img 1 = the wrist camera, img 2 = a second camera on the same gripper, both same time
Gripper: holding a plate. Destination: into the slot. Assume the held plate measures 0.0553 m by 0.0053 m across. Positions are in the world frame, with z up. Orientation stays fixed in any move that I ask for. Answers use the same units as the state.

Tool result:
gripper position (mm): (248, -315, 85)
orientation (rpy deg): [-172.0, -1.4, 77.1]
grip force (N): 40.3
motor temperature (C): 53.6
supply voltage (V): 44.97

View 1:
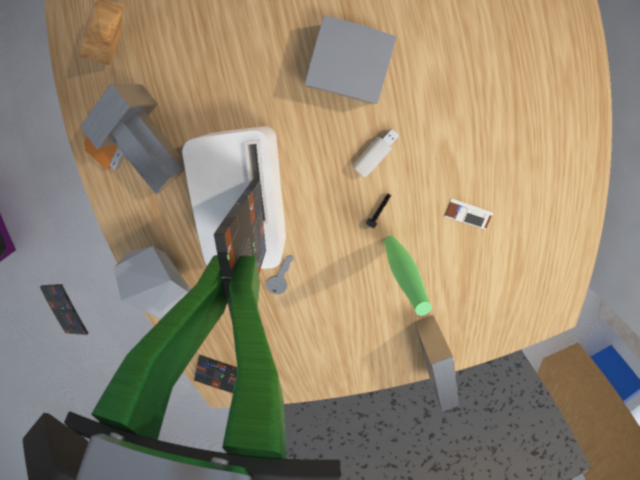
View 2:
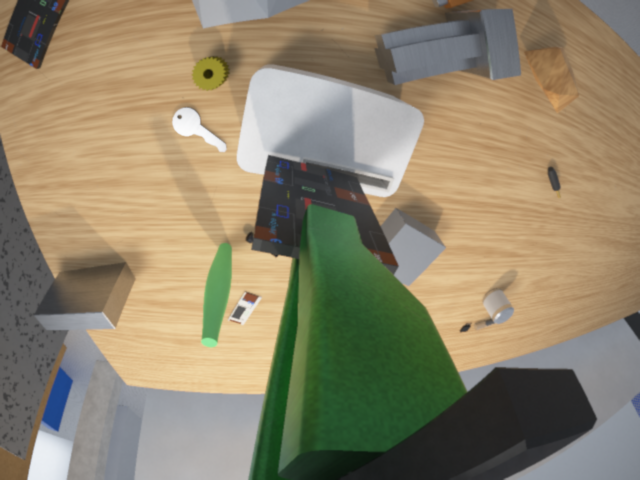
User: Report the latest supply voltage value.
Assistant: 44.97 V
